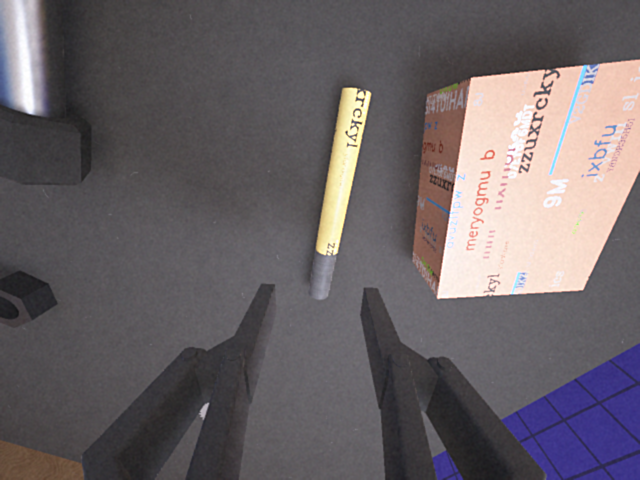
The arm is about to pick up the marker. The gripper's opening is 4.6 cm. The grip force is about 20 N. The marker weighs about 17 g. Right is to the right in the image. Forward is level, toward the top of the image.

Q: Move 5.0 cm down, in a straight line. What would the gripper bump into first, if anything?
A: Nothing

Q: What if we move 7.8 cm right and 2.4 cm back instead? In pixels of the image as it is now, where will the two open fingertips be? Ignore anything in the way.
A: (414, 333) and (494, 336)

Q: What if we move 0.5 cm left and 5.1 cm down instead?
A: (283, 253) and (345, 255)
